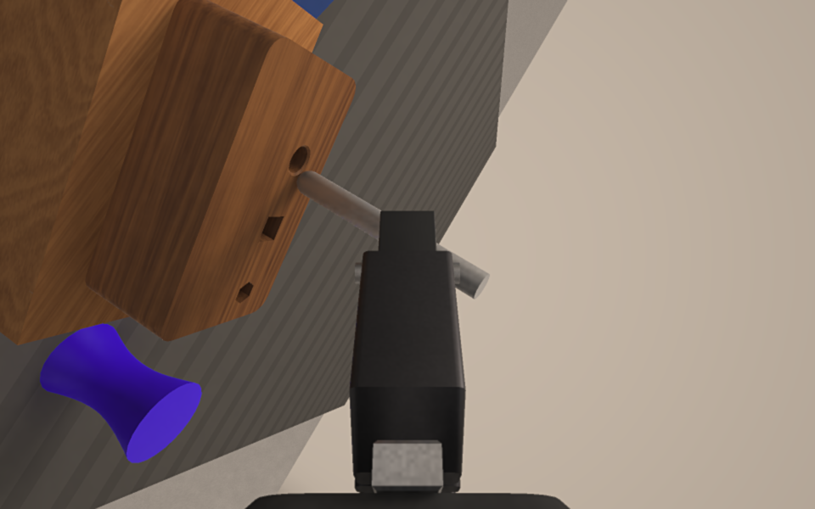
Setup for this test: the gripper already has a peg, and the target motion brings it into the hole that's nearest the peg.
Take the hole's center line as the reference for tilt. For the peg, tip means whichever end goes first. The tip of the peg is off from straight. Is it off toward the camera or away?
away
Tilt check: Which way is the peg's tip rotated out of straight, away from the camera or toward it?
The tip is rotated 7° away from the camera.
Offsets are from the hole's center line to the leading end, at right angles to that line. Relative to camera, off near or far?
Far
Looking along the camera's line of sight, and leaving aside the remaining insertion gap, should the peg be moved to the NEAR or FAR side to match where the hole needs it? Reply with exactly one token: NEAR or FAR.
NEAR
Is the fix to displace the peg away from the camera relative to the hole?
No
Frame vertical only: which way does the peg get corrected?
Toward the top
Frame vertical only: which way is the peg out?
Toward the bottom
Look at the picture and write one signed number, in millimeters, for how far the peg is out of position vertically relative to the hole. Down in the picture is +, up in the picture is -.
+5 mm
